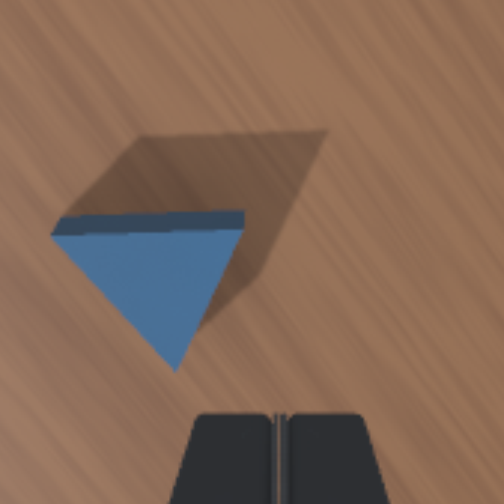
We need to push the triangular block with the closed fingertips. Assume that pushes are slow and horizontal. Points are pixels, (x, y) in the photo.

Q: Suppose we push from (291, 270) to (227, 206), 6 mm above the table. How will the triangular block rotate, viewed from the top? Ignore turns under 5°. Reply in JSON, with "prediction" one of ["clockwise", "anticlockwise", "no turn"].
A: {"prediction": "anticlockwise"}
